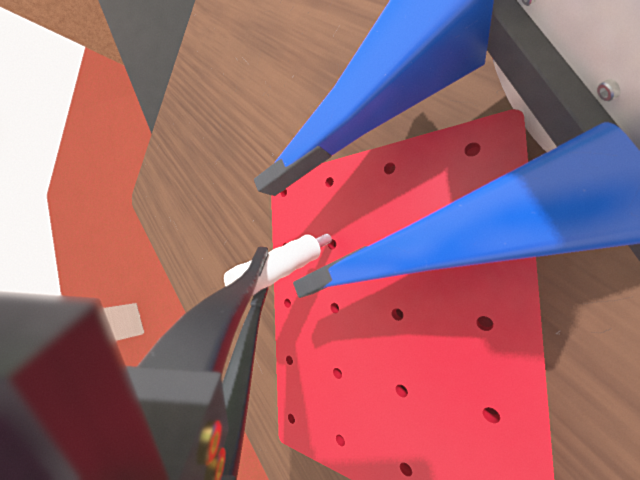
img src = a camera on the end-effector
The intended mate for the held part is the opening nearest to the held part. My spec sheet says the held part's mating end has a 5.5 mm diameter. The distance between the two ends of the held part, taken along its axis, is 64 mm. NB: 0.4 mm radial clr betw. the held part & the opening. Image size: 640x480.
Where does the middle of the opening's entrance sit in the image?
(332, 244)

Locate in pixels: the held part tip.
(328, 238)

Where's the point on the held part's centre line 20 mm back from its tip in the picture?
(305, 250)

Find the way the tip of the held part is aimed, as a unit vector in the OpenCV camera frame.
[0.63, -0.31, 0.71]

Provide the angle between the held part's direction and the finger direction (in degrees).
38°

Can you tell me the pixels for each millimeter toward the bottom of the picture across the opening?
1.7

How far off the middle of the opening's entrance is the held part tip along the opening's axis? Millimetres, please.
6.4 mm

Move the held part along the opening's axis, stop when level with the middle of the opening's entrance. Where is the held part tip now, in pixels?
(333, 238)

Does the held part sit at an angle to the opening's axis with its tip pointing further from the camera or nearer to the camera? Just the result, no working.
Nearer

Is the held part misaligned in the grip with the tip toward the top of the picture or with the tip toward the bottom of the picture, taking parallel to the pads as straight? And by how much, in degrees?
0°

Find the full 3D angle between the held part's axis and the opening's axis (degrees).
20°
